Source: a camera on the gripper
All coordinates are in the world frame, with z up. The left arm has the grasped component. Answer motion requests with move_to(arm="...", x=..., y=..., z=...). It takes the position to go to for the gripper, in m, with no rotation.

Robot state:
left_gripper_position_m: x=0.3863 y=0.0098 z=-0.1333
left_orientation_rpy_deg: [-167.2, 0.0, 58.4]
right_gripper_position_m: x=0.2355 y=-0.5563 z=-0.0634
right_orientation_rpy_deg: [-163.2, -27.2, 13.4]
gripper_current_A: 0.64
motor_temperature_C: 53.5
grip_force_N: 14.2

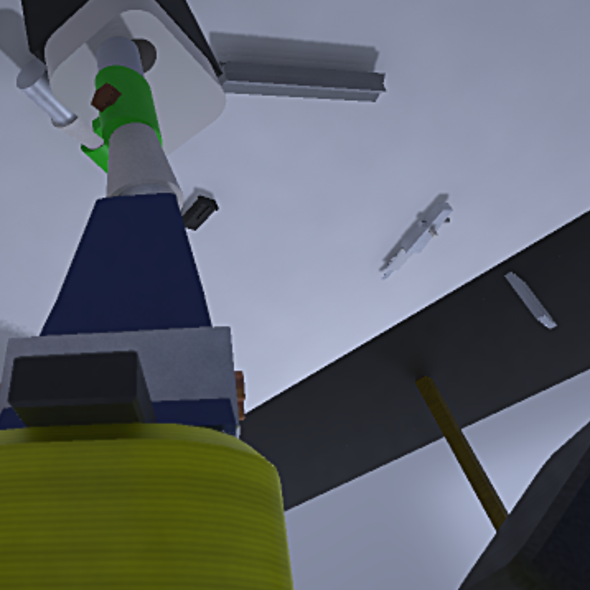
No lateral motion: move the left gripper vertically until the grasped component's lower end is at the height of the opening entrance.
move_to(arm="left", x=0.3863, y=0.0098, z=-0.1341)
